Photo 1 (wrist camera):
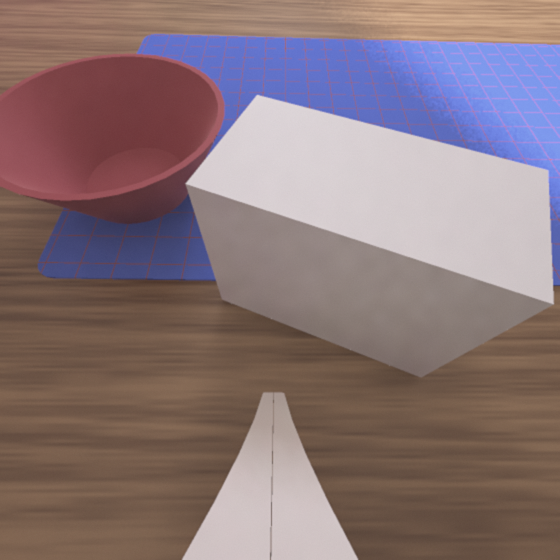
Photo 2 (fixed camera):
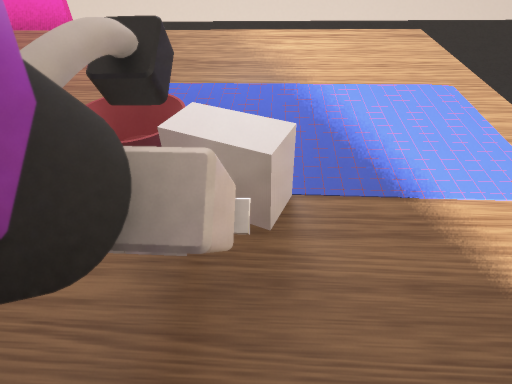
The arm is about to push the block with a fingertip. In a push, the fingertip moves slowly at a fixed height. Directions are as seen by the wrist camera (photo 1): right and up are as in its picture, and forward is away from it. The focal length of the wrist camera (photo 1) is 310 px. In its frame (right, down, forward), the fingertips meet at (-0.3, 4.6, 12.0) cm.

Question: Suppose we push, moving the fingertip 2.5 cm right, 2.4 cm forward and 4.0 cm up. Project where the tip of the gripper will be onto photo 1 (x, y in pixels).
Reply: (328, 293)

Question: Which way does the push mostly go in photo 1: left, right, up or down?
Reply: up

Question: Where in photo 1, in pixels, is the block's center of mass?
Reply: (347, 249)

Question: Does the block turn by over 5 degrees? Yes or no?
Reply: No

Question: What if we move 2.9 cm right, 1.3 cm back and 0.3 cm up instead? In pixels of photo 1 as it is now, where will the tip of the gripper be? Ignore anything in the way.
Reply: (356, 406)

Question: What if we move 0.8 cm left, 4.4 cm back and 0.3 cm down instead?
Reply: (235, 481)

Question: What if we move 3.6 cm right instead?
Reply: (366, 400)

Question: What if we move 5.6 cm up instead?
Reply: (273, 254)
